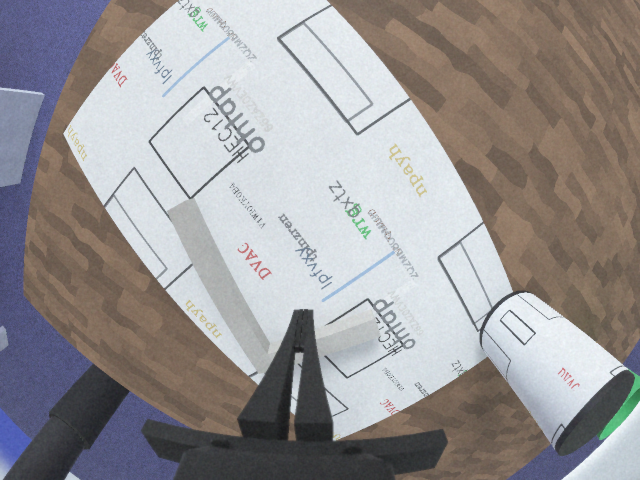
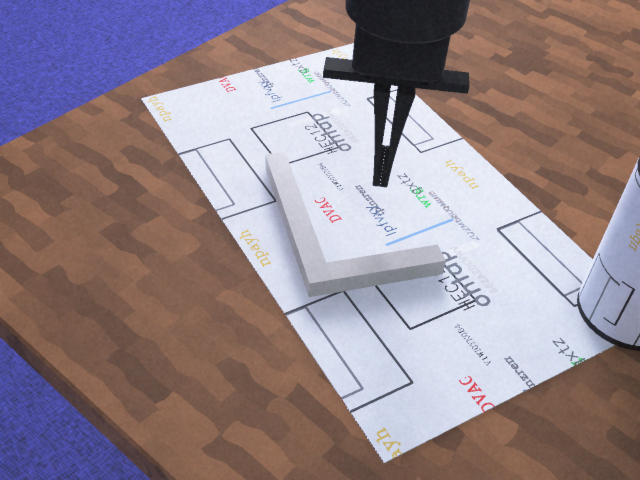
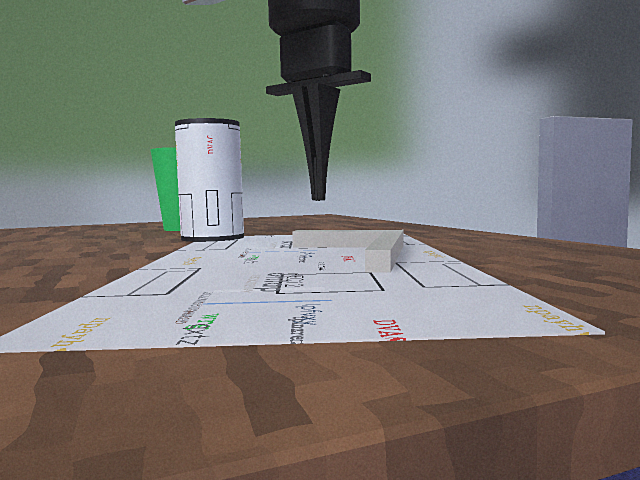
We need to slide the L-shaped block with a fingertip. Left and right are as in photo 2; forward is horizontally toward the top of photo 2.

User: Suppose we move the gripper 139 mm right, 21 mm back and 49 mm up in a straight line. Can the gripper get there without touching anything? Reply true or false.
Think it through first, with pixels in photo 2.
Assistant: Path of the gripper's tip: (379, 185) to (610, 157)
Height above the table: 42 mm to 91 mm
Nothing is in the way.
Answer: true
